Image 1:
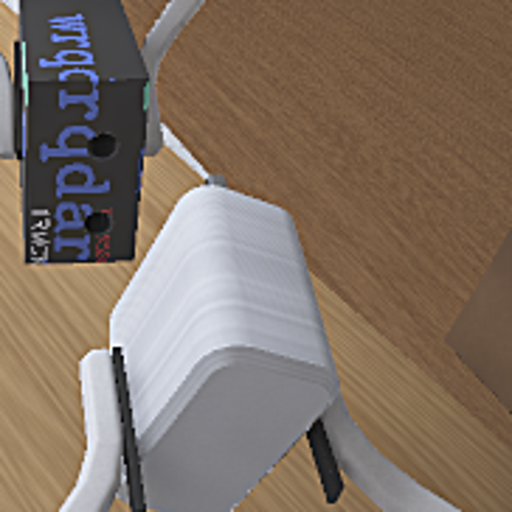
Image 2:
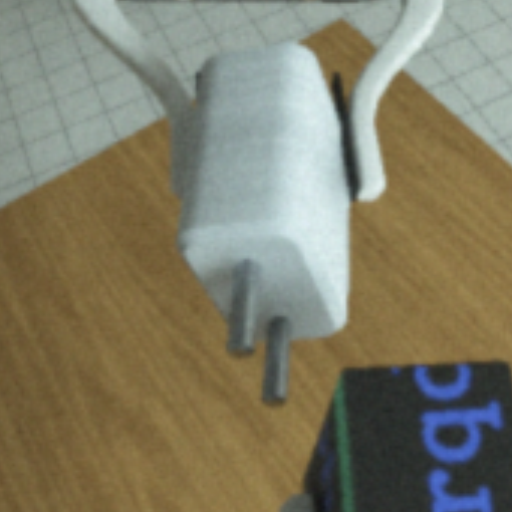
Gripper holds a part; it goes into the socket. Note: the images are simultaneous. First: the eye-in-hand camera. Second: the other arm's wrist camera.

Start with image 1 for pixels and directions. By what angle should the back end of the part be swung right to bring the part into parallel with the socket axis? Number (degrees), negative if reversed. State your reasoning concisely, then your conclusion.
Tip at (192, 219)
50 mm back along its center line: (216, 411)
If it were straight, that would be at (254, 411)
The difference has a component of 37.6 px left
At about 6.74 px/mm, that's 37.6 / 6.74 = 5.6 mm
Its back end leans asin(5.6 / 50) = 6° that way, so its tip points right
Answer: 6
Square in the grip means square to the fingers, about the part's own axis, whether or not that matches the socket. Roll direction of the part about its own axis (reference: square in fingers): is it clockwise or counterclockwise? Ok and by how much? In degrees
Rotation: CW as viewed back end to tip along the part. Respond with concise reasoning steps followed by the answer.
Across its tip, its midline runs from (183, 216) to (202, 223)
Square in the fingers, that would run from (182, 219) to (203, 220)
So it's rolled about 21° clockwise
Answer: clockwise, 21°
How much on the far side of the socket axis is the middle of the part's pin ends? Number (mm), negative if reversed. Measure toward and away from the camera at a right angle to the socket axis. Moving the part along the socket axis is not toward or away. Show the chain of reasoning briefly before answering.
Image 1: tip at (192, 219), socket at (100, 186)
Image 2: tip at (257, 380), socket at (371, 429)
Let g be the gap along the axis, d the offset away from image 1's camera, and s the offset to the right in image 1
s ≈ 15.9 mm
In image 1 it looks 10.2 mm out along the axis: 0.57 g + 0.82 d - 0.07 s = 10.2
In image 2 it looks 9.9 mm out along the axis: 0.93 g - 0.31 d + 0.18 s = 9.9
Solving: g = 9.9 mm, d = 6.9 mm
Answer: 6.9
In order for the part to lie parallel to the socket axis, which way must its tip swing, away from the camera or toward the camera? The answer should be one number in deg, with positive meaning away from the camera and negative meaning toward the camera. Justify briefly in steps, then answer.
If it were straight, the part would be seen about 39° from end-on
It's seen about 36° from end-on
Its back end leans 39 - 36 = 3° toward the camera, so its tip points away from the camera
Answer: -3
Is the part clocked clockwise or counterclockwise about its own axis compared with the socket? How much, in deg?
clockwise, 21°
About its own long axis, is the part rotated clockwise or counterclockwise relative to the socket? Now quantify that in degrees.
clockwise, 21°
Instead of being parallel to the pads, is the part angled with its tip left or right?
right
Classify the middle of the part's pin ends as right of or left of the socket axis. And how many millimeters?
right, 15.9 mm
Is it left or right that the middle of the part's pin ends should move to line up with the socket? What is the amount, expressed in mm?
left, 15.9 mm
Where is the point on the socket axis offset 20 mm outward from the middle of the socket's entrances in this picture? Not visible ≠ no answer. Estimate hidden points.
(112, 247)
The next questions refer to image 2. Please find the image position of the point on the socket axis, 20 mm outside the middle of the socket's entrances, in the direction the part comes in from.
(359, 317)
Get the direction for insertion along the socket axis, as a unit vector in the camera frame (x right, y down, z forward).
[0.00, 0.75, -0.66]
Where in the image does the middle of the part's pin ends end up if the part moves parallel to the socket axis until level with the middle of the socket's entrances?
(260, 437)
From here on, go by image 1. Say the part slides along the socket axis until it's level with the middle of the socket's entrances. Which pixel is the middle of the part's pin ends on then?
(183, 191)
